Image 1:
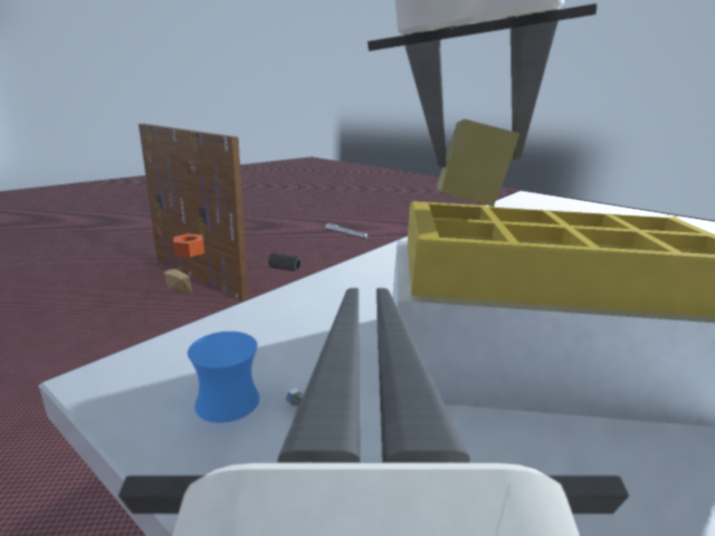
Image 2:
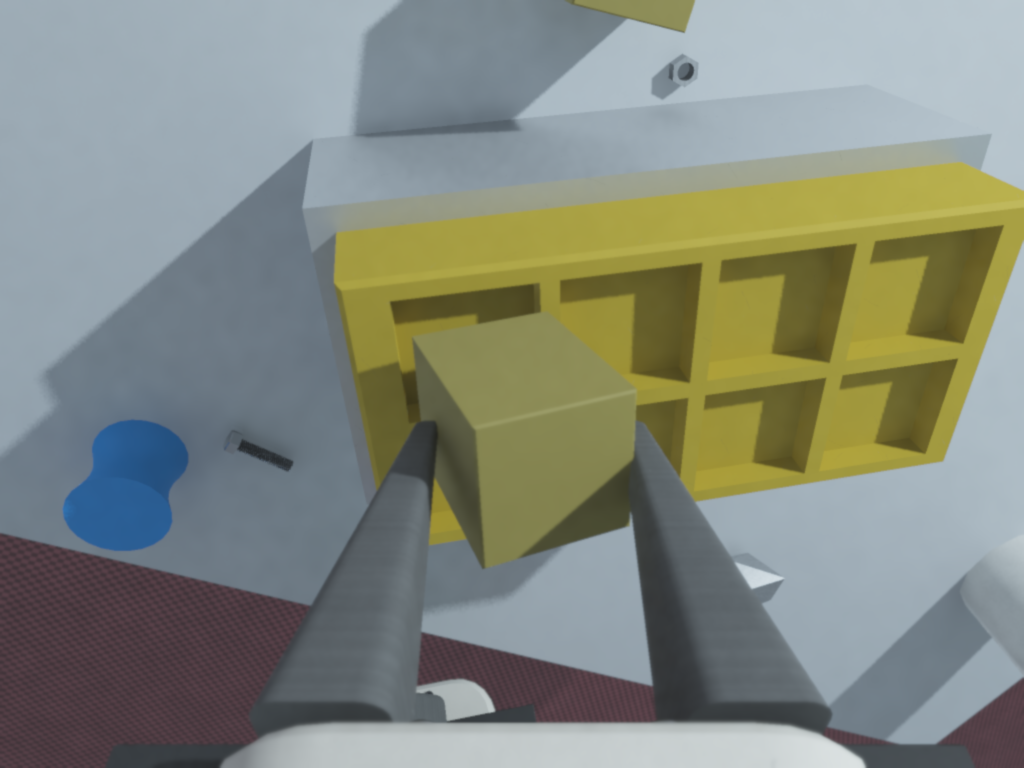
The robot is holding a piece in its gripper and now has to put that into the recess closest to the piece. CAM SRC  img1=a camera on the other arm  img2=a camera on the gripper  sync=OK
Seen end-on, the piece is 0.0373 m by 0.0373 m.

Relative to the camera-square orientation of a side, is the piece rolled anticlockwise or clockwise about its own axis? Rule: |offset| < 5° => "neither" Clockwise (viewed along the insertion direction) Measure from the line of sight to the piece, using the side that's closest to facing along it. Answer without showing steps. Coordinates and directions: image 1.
Anticlockwise
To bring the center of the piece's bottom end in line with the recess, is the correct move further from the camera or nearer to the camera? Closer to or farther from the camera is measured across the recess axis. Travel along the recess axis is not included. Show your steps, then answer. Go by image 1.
Image 1: leading end at (463, 197), recess at (458, 211)
Image 2: leading end at (484, 385), recess at (471, 356)
Let g be the gap along the axis, d the offset away from image 1's camera, and s the offset to the right in image 1
s ≈ 2.3 mm
In image 1 it looks 10.8 mm out along the axis: 0.97 g + 0.23 d = 10.8
In image 2 it looks 8.7 mm out along the axis: 0.53 g - 0.81 d + 0.25 s = 8.7
Solving: g = 11.7 mm, d = -2.4 mm
Final answer: Further
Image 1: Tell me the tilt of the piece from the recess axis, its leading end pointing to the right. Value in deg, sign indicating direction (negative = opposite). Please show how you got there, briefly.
Leading end at (463, 197)
30 mm back along its center line: (477, 154)
If it were straight, that would be at (469, 153)
The difference has a component of 8.2 px to the right
At about 1.49 px/mm, that's 8.2 / 1.49 = 5.5 mm
Its tail end leans asin(5.5 / 30) = 11° that way, so its leading end points to the left
Final answer: -11
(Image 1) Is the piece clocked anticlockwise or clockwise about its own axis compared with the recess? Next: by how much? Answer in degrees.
Clockwise, 2°
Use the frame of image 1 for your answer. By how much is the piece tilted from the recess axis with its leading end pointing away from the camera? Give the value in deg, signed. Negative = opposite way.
-8
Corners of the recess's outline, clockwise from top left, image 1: (428, 203), (481, 206), (492, 220), (432, 217)
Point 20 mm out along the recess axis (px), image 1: (461, 184)
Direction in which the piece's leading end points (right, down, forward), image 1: [-0.25, 0.93, 0.28]
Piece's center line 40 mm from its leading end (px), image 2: (542, 461)
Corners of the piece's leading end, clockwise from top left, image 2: (413, 337), (544, 312), (546, 427), (426, 456)
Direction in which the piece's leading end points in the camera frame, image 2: [-0.36, -0.43, 0.83]
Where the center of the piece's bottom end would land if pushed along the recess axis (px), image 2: (478, 363)
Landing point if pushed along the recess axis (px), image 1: (461, 212)
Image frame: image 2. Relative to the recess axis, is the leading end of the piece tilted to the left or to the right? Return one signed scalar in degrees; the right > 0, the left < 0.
-12
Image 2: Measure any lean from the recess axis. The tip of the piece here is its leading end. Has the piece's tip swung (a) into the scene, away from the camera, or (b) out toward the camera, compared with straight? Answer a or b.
a
